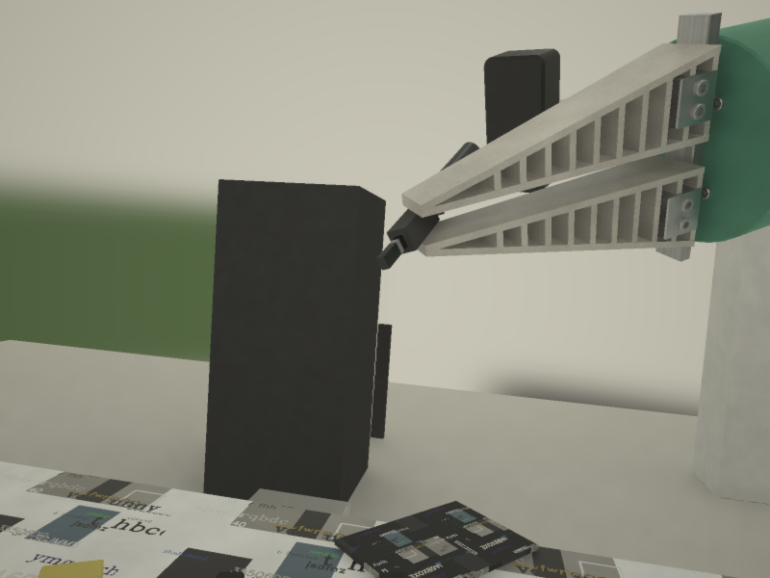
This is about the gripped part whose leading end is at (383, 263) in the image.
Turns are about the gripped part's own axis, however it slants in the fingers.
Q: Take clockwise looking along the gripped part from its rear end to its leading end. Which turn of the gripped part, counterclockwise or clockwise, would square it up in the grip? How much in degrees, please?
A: 18° counterclockwise
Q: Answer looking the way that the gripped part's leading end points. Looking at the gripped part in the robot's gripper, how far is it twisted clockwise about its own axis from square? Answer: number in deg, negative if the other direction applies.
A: 18
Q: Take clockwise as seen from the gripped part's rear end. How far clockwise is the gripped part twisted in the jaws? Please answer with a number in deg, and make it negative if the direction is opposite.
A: 18
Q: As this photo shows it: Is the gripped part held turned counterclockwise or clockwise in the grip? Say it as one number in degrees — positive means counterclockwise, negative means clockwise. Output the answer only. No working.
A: 18
